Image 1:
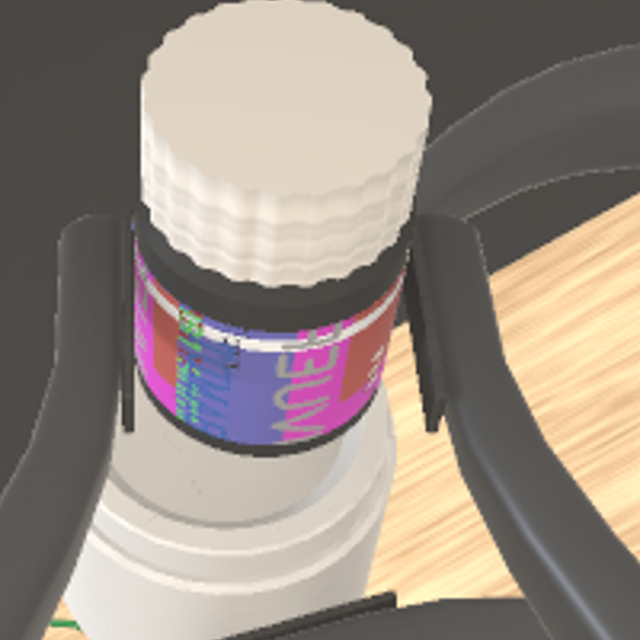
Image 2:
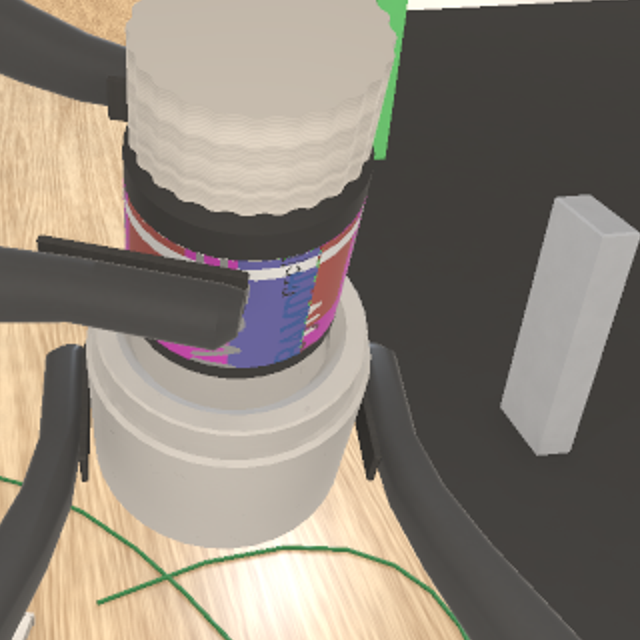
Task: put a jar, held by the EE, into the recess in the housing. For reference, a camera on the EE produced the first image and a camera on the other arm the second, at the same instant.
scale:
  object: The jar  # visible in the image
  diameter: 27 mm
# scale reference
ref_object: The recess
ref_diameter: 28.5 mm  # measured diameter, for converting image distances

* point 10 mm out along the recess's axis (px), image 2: [234, 269]
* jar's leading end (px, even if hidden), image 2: [230, 303]
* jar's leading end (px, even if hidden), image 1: [256, 362]
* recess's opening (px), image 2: [229, 317]
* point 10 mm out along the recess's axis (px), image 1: [225, 350]
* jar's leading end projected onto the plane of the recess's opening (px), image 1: [252, 400]
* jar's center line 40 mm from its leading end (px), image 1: [284, 97]
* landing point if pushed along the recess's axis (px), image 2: [226, 337]
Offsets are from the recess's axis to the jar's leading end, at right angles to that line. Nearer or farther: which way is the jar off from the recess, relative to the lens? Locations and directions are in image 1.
Farther
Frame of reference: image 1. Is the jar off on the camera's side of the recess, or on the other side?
the other side
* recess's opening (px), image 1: [221, 402]
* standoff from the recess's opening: 7 mm
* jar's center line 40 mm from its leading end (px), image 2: [258, 39]
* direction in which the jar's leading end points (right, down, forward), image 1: [0.02, 0.66, 0.75]
